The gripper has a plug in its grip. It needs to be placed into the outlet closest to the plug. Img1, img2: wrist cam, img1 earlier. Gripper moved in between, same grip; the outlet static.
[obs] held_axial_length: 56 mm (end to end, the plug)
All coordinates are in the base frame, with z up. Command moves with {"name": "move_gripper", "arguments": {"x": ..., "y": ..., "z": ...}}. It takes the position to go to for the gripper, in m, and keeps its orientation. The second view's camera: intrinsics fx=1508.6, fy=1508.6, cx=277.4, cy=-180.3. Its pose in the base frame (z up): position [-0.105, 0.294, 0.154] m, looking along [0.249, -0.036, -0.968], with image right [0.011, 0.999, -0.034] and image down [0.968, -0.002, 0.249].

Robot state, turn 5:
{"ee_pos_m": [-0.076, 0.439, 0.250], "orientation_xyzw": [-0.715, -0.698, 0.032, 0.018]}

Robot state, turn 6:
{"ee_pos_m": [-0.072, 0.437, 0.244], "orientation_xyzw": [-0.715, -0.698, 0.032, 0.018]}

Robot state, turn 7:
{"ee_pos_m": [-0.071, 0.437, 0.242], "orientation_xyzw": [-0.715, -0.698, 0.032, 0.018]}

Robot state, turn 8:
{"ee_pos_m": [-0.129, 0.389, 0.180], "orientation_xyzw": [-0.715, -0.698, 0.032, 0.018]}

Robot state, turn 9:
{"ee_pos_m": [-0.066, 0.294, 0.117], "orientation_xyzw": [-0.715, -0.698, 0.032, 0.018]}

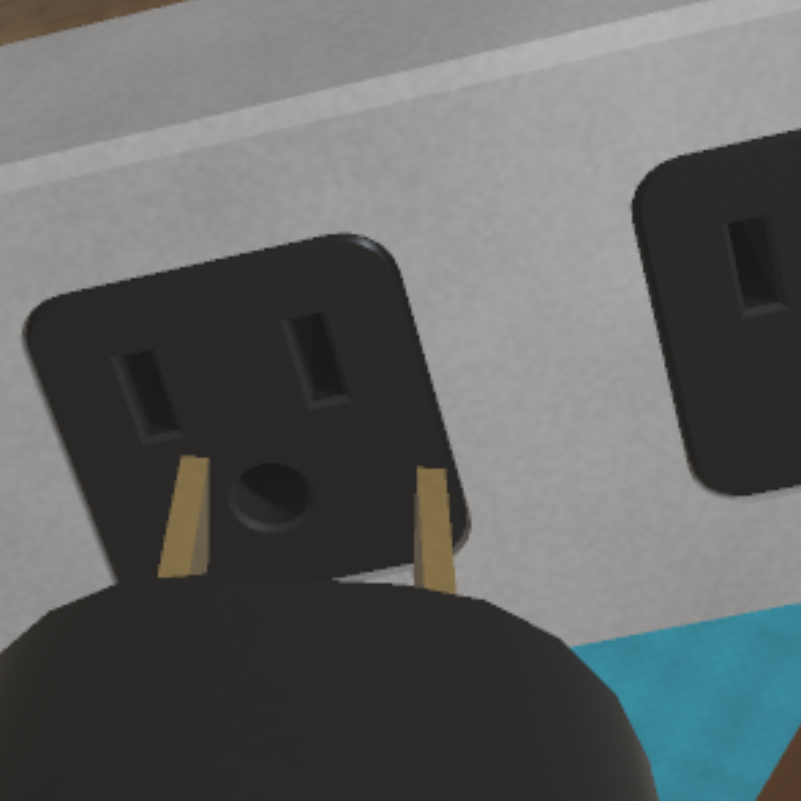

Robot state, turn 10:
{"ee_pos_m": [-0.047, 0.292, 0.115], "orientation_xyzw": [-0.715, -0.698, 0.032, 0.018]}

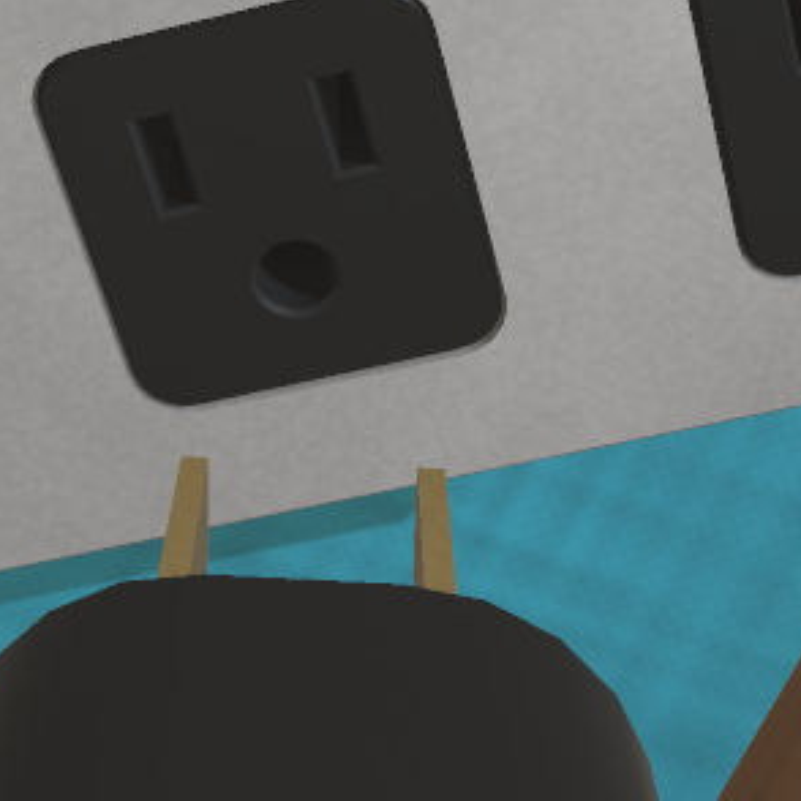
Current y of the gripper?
0.292 m
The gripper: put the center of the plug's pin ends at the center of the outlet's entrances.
{"name": "move_gripper", "arguments": {"x": -0.057, "y": 0.289, "z": 0.090}}
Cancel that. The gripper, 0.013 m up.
{"name": "move_gripper", "arguments": {"x": -0.047, "y": 0.292, "z": 0.128}}
